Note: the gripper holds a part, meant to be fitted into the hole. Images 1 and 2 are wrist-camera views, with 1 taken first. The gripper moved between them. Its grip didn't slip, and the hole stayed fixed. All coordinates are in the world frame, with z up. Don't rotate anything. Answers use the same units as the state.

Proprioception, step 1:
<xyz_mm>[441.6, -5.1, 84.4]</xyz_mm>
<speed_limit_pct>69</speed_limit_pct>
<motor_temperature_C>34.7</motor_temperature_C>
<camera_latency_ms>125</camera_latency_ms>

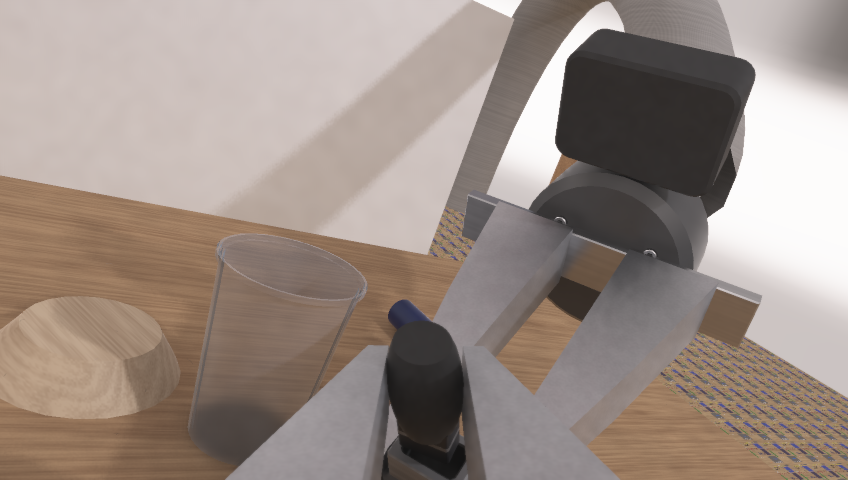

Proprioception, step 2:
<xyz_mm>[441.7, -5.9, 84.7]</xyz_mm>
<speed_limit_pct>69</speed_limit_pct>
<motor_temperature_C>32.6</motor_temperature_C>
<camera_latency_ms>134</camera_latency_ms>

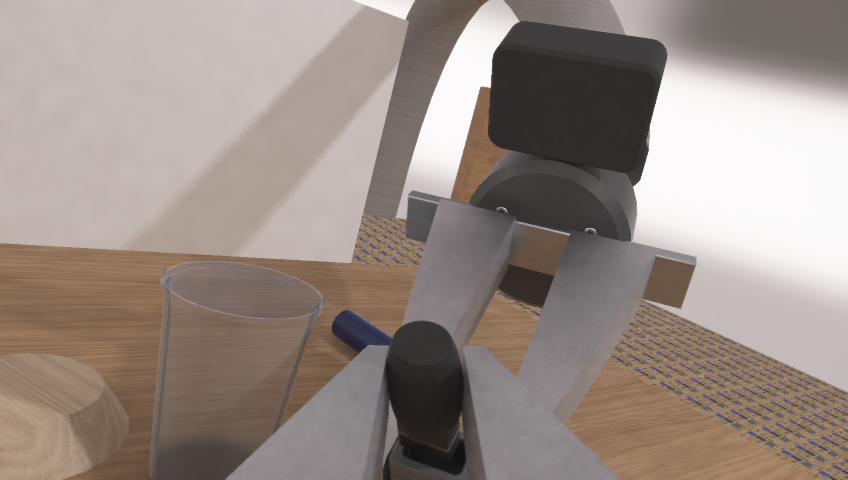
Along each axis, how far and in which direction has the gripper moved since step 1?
[0.1, -0.8, 0.3]

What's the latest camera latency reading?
134 ms

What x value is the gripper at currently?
441.7
